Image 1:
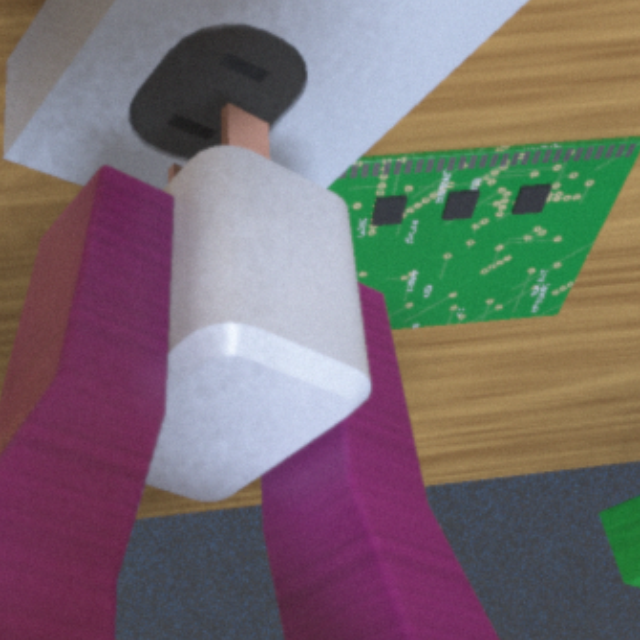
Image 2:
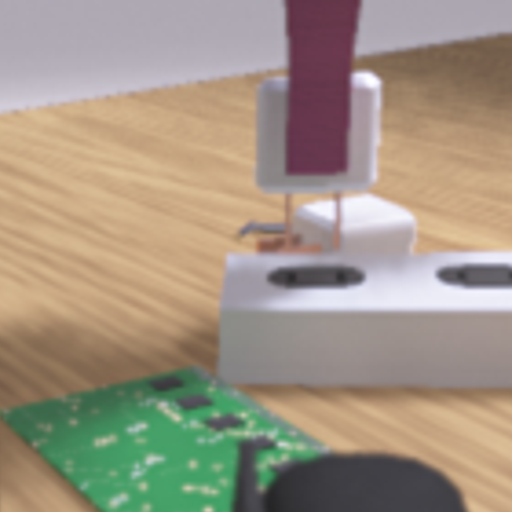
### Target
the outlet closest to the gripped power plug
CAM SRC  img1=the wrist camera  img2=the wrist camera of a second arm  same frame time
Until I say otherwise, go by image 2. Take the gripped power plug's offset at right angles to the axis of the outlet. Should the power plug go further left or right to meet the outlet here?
right
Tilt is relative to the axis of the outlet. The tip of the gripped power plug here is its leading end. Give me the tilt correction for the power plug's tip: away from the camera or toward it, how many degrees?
Away from the camera, 7°
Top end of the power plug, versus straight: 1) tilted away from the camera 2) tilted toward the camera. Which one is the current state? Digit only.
1
